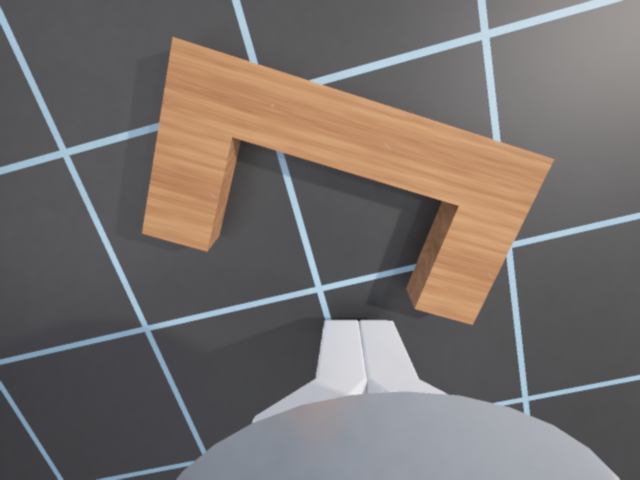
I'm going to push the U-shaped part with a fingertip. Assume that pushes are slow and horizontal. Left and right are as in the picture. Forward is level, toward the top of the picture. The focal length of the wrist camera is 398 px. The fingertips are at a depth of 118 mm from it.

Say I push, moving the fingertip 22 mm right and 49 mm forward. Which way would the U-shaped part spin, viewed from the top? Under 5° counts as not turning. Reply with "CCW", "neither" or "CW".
CCW

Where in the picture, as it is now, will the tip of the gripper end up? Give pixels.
(449, 188)
